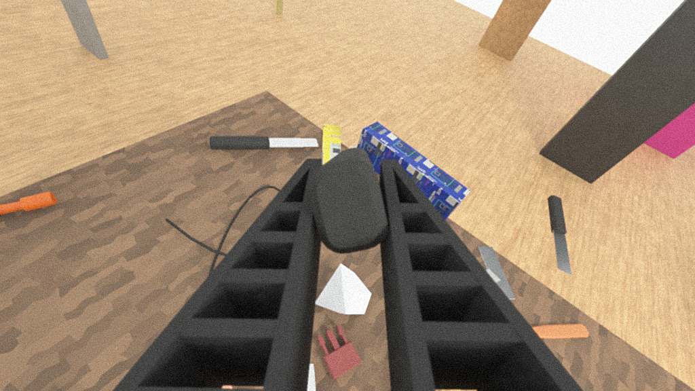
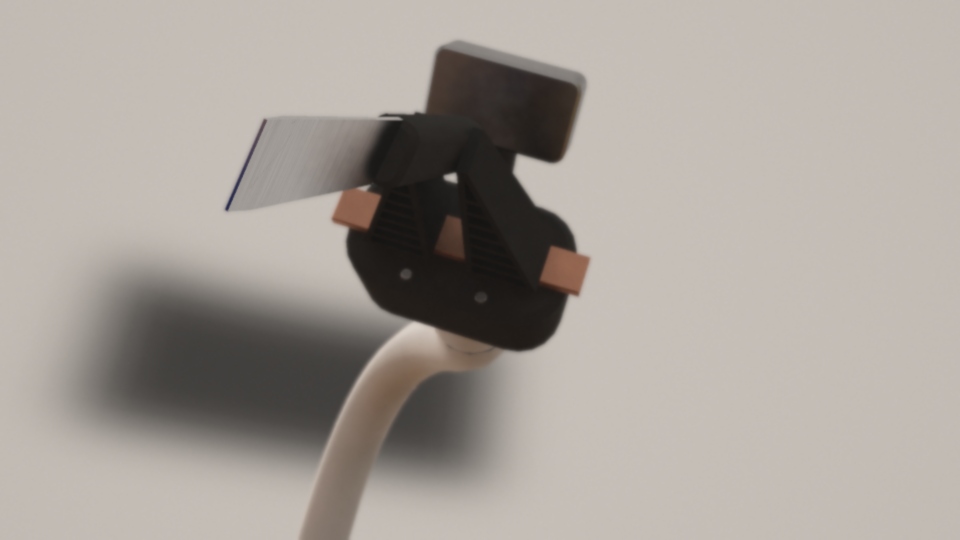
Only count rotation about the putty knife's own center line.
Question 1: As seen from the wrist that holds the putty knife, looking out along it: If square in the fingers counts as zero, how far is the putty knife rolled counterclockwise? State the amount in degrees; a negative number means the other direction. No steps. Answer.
+13.3
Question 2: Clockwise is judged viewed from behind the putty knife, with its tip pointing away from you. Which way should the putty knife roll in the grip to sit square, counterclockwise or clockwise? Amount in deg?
Clockwise, 13.3°
